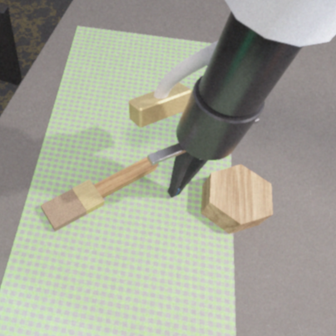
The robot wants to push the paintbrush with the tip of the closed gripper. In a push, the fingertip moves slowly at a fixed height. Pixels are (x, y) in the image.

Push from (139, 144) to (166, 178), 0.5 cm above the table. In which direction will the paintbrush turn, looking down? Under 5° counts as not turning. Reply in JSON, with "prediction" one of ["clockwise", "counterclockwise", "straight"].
{"prediction": "clockwise"}

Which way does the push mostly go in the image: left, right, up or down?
down
